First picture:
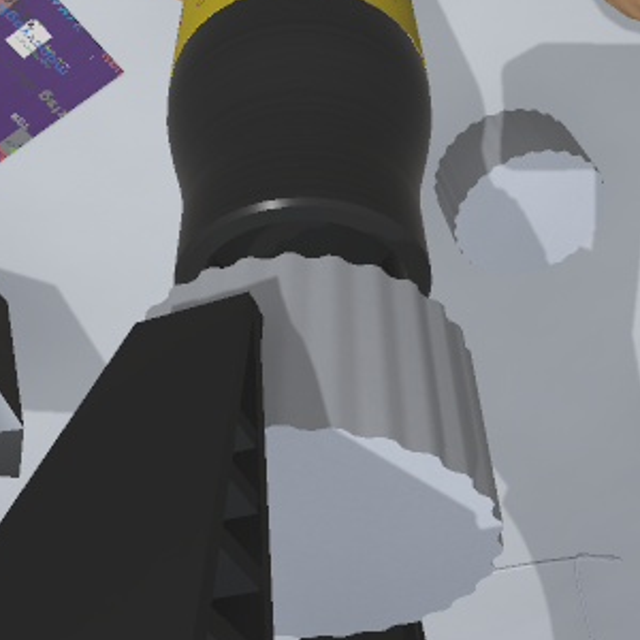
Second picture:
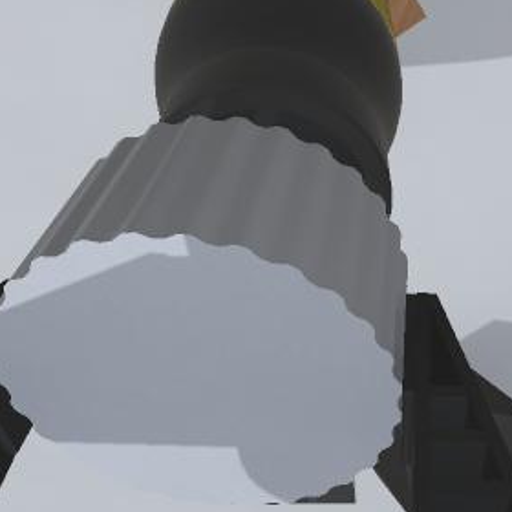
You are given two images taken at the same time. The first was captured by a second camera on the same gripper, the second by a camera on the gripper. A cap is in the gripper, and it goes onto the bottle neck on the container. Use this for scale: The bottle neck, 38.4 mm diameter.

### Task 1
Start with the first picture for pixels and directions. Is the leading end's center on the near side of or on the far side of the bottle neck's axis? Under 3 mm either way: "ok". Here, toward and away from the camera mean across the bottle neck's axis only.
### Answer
ok

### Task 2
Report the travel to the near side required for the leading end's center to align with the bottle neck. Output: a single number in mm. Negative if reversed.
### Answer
-2

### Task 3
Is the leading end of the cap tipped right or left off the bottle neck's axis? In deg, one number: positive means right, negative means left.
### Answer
2

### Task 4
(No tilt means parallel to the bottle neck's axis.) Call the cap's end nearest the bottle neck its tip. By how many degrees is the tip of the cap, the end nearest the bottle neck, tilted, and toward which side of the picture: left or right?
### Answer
2° to the right

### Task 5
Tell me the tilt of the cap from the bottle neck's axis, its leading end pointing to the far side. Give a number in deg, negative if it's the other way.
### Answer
6

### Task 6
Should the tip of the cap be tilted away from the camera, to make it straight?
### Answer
No
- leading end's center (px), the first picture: (299, 381)
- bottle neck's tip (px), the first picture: (302, 295)
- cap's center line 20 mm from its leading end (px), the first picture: (295, 520)
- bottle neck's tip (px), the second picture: (271, 204)
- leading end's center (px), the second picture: (246, 269)
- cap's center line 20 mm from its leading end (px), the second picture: (211, 375)
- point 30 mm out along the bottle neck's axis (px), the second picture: (257, 336)
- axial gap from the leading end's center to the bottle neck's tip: 17 mm
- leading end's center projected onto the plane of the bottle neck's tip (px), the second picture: (255, 203)
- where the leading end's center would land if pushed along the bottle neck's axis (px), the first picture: (298, 285)
